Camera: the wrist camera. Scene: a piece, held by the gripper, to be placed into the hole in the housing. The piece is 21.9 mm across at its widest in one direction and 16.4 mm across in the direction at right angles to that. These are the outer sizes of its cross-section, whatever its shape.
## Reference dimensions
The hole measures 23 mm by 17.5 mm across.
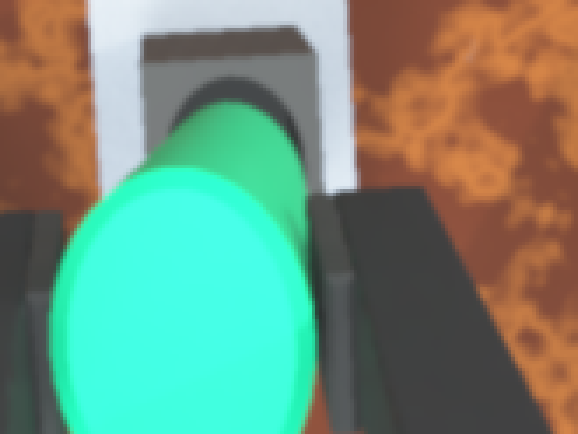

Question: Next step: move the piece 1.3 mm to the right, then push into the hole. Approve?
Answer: No. Swing the piece's back end 4 degrees to the right and 4 degrees toward the bottom of the picture, pivoting on its tip. Then make that move, and slide it straight in.
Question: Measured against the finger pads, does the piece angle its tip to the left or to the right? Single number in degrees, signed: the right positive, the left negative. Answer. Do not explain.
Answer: 3
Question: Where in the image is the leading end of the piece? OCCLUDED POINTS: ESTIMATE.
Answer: (231, 200)
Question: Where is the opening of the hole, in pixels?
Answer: (234, 169)
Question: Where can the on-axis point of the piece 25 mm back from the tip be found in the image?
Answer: (224, 222)
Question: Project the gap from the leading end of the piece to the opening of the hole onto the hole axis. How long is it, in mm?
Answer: Can't tell exactly when looking along the axis: roughly 6 to 34 mm. A look from the side would settle it.
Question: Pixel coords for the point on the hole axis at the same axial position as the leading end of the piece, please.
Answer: (243, 205)
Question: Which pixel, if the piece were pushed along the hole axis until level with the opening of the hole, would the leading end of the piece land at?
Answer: (224, 165)
